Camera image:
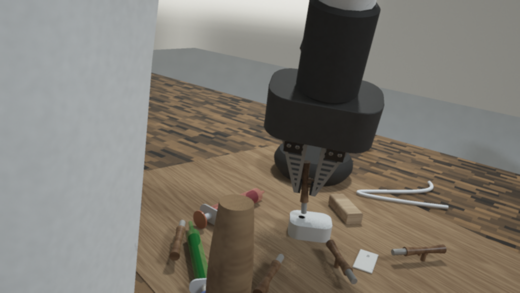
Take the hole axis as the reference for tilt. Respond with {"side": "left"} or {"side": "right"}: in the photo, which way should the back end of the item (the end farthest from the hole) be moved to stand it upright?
{"side": "right"}
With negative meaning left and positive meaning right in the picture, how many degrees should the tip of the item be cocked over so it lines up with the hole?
-6°
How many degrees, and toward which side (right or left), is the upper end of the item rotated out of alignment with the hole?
6° to the left
